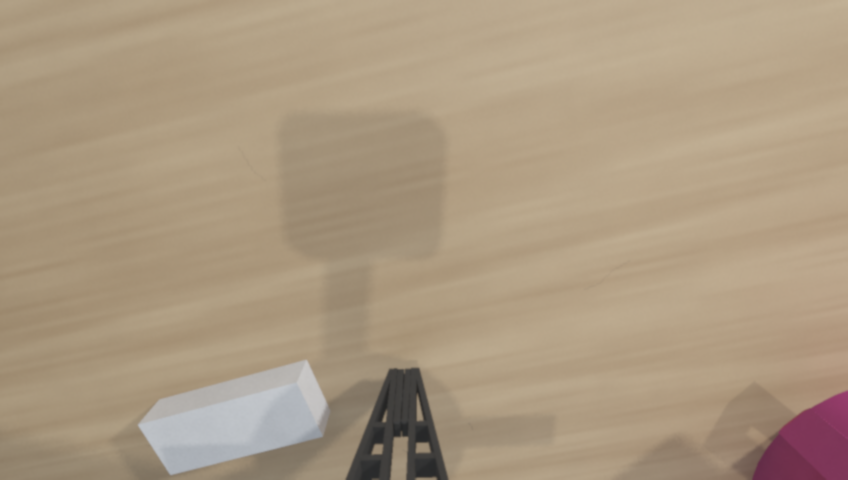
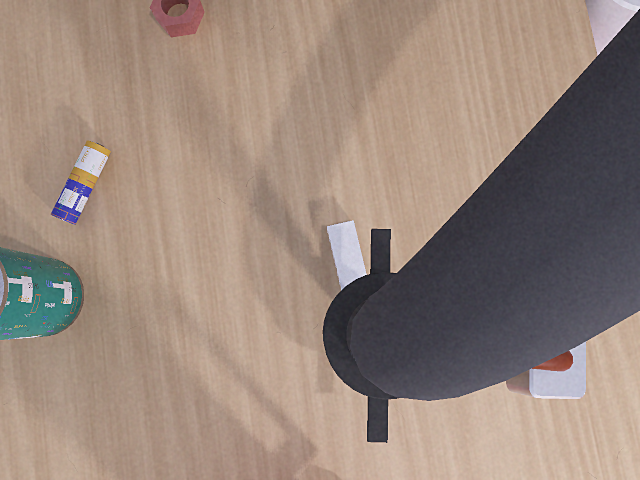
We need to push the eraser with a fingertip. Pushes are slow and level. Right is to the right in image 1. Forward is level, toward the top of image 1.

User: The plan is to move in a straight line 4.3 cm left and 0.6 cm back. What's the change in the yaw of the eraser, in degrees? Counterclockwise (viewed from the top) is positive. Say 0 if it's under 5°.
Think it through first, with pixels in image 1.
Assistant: The push goes from [404, 375] to [278, 389].
In image 1, it goes mostly left.
The center of mass is at [238, 417].
The push's line passes above the center of mass.
Pushing left, above the center of mass, turns it counterclockwise.
Answer: 8
